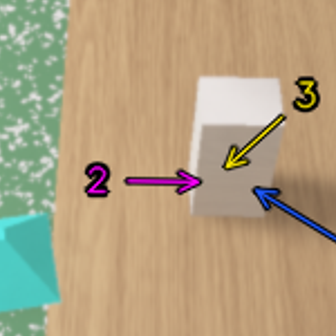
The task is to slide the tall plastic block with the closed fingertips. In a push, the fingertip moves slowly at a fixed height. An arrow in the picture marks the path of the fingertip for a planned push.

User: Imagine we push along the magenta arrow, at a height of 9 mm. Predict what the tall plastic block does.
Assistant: It slides along with almost no turn.
